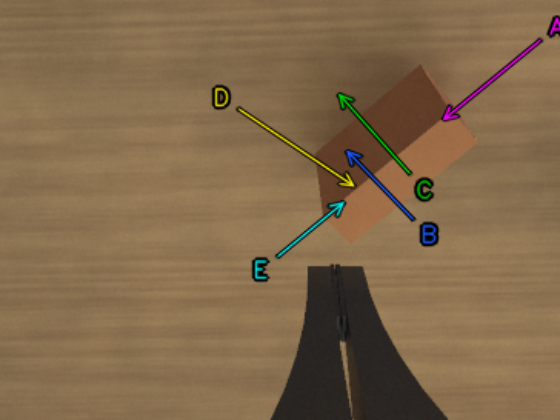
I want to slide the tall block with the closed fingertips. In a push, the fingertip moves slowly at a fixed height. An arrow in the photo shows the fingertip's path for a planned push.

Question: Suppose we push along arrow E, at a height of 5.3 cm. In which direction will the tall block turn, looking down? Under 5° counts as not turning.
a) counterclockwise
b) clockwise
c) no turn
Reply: c
